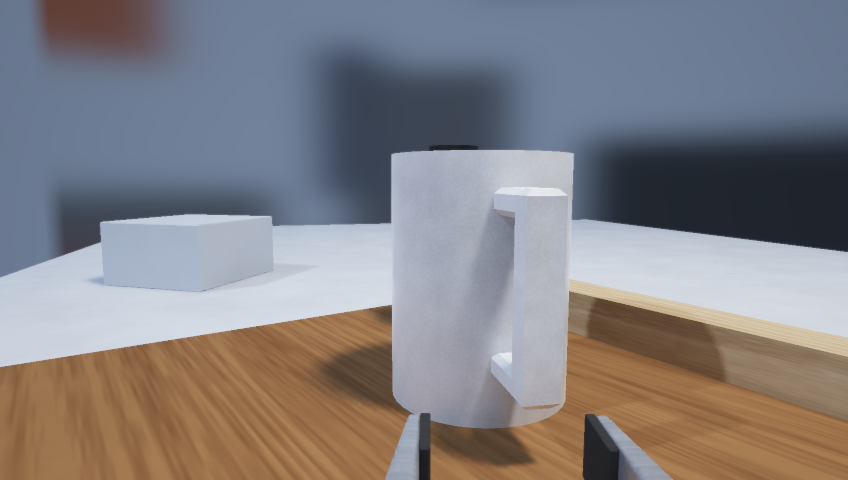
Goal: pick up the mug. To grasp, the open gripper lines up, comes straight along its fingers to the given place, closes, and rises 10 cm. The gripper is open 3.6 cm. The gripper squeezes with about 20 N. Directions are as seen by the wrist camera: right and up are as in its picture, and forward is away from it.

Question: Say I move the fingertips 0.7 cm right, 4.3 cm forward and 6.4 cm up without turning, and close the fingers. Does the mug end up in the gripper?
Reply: Yes.

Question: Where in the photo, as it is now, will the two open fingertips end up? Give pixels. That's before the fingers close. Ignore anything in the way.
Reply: [451, 189] and [564, 189]

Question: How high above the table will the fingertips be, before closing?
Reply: 8.2 cm

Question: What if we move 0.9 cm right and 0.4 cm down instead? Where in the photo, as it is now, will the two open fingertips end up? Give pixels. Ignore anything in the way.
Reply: [468, 462] and [621, 463]

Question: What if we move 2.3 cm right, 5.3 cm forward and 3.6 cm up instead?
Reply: [497, 275] and [604, 275]
